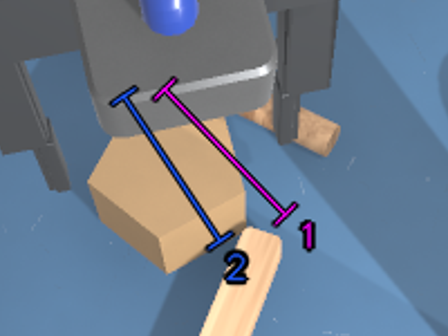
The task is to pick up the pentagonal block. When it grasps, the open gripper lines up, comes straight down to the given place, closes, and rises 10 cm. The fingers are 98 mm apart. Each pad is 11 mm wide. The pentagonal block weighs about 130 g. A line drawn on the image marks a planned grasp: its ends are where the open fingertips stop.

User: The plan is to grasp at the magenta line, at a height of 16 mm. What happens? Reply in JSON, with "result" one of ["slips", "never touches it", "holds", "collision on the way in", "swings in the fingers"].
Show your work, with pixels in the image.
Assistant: Open fingertips: (164, 89) and (285, 214)
Way in: clear.
The fingers overlap it by 24 mm from their tips.
They meet a corner or a slope.
That's too steep for friction to hold.
Answer: {"result": "slips"}
